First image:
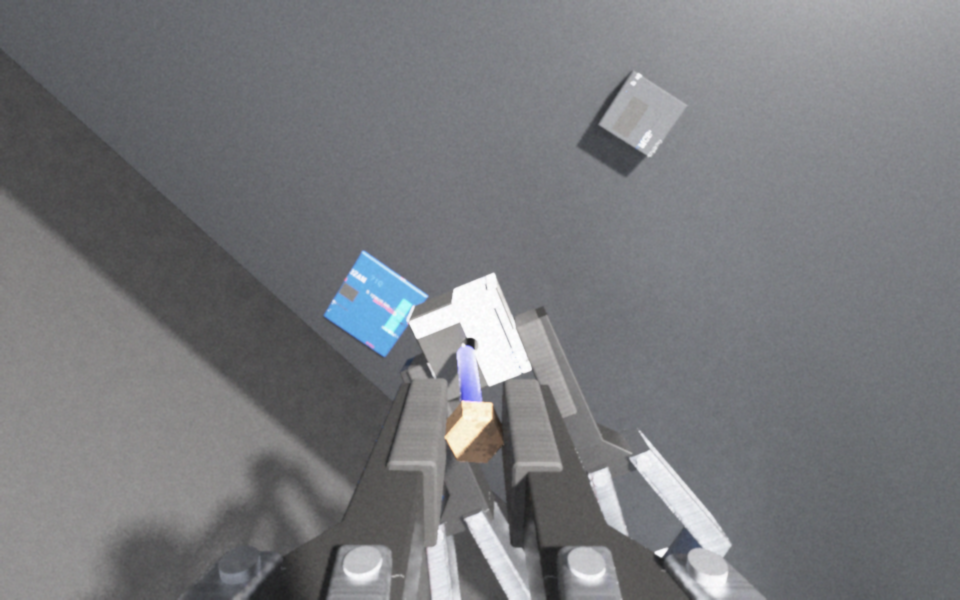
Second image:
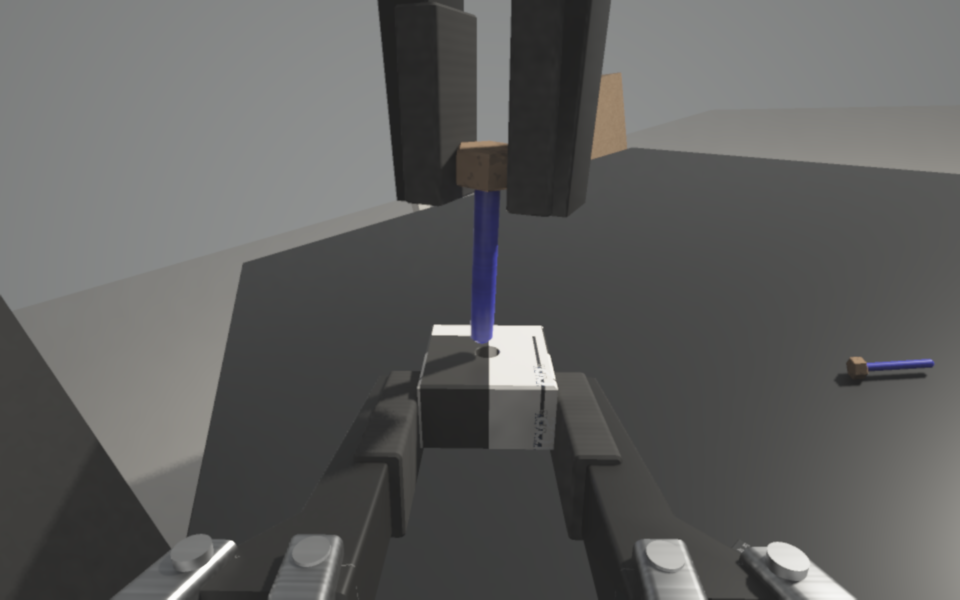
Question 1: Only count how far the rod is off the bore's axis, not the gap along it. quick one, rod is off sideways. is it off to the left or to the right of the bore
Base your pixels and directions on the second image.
to the left
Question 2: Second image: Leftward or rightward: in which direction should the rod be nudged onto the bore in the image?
Rightward
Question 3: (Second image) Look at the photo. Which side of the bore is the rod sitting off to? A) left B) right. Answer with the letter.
A
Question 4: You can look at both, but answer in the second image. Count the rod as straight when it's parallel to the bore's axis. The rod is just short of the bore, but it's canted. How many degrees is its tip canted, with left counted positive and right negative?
+2°
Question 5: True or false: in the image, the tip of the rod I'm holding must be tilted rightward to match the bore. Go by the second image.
True
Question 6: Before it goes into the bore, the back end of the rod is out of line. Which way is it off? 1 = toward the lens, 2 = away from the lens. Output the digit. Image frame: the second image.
1
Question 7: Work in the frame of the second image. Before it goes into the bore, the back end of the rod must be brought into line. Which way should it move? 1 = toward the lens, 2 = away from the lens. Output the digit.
2
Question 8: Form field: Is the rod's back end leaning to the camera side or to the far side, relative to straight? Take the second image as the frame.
The back end leans 6° to the camera side.
